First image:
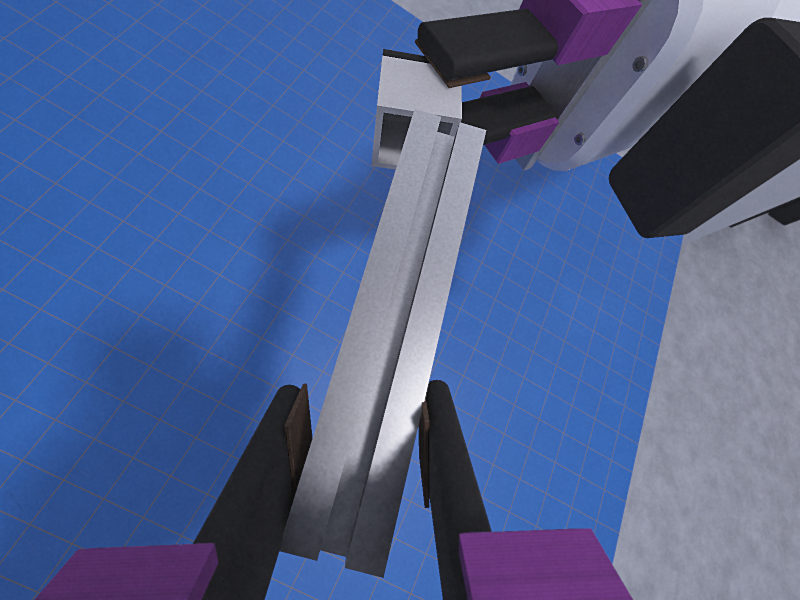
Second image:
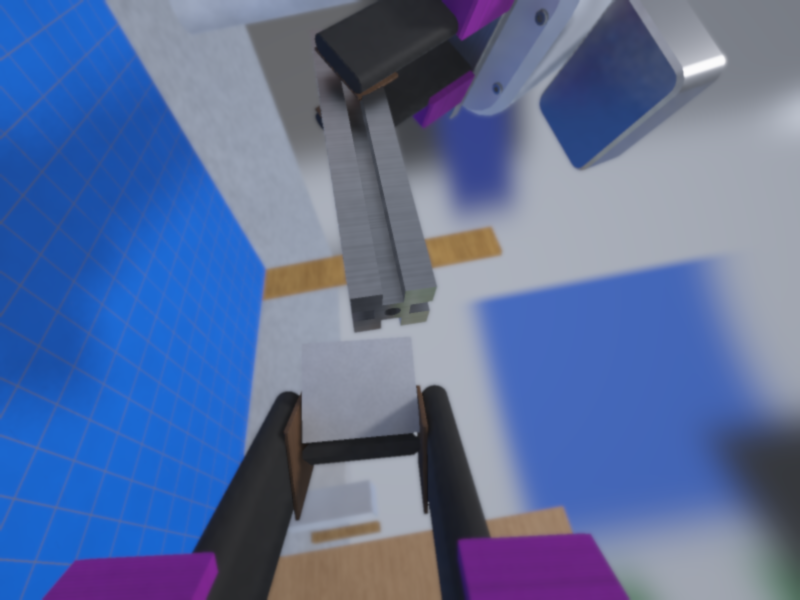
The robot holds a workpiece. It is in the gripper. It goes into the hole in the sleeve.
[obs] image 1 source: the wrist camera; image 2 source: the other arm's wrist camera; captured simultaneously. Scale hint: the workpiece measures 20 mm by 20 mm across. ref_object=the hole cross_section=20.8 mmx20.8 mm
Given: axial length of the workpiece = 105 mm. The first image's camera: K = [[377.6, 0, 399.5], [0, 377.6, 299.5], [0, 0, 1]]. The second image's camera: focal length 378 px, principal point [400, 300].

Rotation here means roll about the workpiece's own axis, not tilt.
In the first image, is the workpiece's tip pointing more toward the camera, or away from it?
away
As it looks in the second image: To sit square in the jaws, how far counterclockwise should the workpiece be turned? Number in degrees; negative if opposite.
-6
